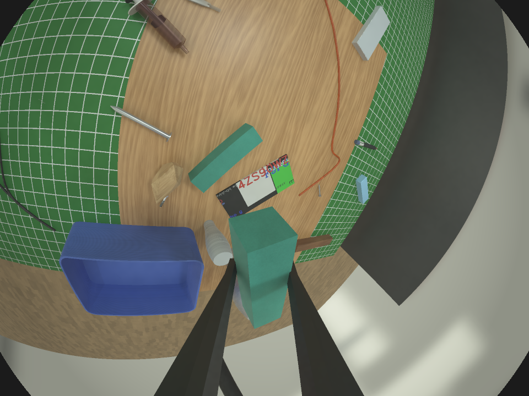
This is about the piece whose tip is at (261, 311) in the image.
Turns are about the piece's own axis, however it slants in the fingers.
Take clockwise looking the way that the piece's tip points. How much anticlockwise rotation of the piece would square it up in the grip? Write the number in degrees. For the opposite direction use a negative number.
-26

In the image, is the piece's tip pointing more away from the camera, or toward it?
away
